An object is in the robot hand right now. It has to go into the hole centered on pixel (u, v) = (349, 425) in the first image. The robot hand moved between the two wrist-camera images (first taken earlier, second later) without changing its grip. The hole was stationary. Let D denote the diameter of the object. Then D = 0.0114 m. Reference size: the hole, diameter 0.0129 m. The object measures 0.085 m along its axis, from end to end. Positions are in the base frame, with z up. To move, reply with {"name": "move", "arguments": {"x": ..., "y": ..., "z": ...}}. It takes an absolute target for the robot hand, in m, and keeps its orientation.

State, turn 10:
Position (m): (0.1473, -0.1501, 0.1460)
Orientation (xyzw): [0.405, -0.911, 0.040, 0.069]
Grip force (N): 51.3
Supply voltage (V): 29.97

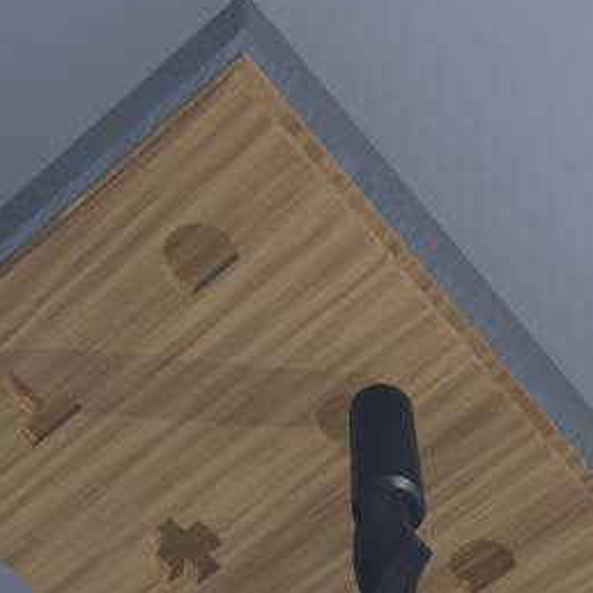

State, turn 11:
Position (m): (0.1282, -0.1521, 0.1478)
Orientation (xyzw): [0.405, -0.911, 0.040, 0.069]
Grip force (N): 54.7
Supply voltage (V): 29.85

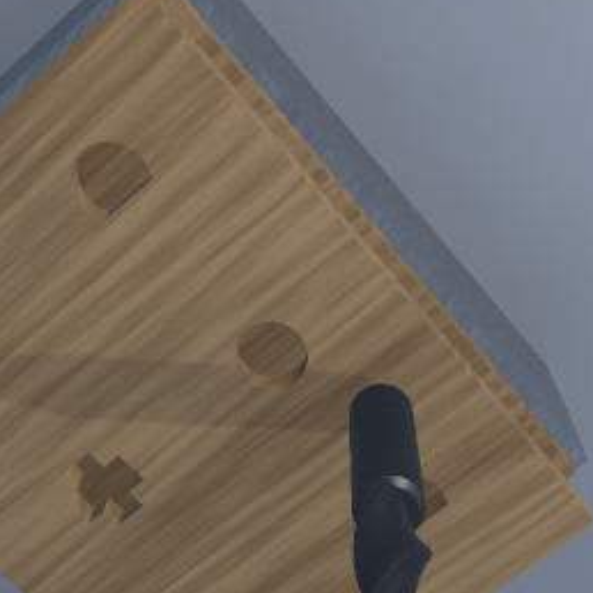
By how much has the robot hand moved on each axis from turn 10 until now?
(-0.0191, -0.0020, 0.0018)
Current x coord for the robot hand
0.1282 m
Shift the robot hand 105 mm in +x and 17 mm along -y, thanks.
{"name": "move", "arguments": {"x": 0.2332, "y": -0.1691, "z": 0.1478}}
